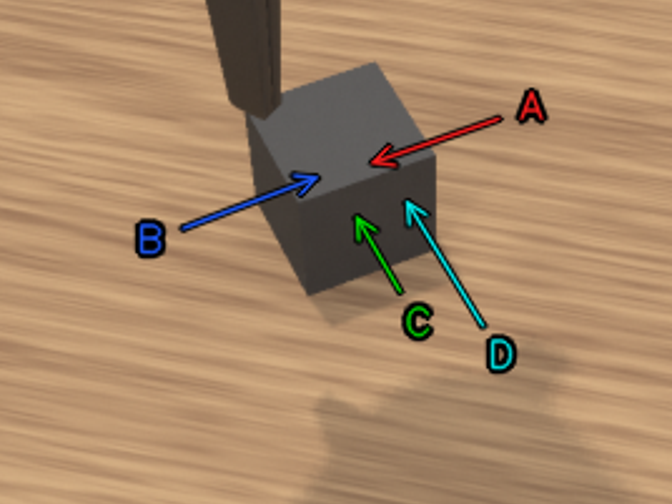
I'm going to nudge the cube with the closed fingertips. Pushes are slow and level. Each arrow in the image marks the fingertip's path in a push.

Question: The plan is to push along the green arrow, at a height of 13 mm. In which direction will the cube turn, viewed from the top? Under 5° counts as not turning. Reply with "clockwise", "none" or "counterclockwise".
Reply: none
